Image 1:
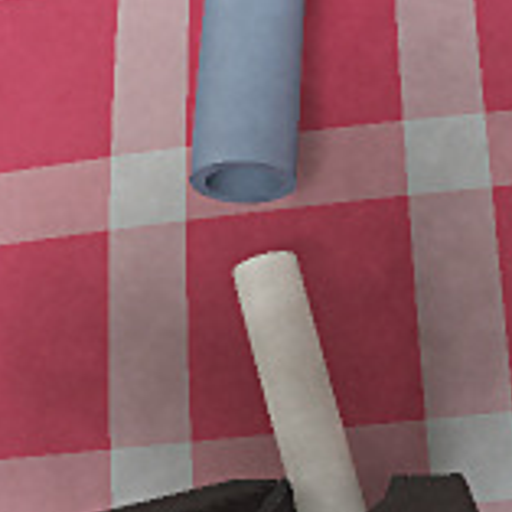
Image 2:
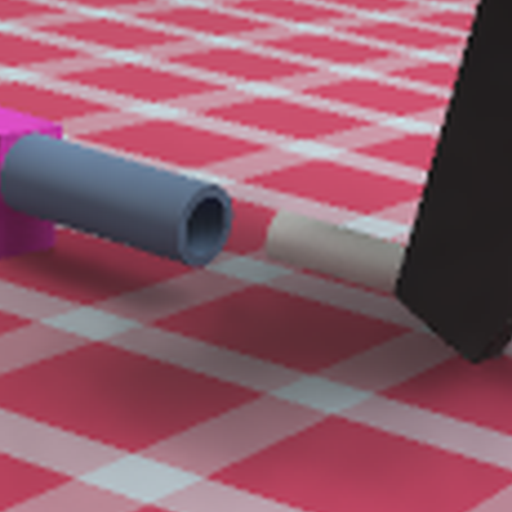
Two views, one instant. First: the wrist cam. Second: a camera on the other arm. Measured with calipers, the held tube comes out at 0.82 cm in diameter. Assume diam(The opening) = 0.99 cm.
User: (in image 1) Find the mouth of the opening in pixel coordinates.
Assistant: (243, 183)
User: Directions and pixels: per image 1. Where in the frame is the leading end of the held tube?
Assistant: (264, 264)
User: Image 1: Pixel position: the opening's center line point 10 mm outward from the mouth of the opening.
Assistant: (239, 255)
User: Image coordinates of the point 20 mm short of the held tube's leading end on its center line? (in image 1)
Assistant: (305, 417)
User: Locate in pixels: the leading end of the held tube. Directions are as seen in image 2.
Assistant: (275, 233)
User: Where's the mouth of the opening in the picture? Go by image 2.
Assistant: (205, 226)
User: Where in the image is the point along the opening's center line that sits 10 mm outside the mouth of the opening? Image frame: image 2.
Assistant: (253, 240)
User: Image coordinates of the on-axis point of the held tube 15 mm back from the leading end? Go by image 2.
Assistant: (360, 258)
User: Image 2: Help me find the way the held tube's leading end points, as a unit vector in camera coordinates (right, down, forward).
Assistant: [-0.95, -0.27, 0.19]
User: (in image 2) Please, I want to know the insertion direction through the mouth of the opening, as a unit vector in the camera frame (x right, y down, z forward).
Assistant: [-0.86, -0.23, 0.45]
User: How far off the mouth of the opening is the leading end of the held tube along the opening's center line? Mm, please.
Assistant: 11.7 mm
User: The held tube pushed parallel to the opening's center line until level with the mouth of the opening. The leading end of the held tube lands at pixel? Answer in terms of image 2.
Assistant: (219, 216)
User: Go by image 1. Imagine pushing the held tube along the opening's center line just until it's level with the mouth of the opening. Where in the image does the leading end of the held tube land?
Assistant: (267, 178)
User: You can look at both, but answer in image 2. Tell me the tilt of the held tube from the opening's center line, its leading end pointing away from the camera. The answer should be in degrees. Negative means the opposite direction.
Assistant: -16
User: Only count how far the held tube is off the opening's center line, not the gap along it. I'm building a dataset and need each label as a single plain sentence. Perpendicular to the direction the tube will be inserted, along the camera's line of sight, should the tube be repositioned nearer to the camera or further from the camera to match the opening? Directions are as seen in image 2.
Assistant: It should be repositioned nearer to the camera.
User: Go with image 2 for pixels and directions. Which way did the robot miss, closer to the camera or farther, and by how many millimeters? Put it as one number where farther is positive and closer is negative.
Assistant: +2.9 mm
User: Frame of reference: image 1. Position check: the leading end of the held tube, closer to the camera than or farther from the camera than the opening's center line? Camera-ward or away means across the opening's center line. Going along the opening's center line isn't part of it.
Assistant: closer
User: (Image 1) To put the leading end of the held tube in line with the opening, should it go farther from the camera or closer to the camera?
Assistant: farther
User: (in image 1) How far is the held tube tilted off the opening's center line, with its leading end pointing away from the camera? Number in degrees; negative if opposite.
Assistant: -1
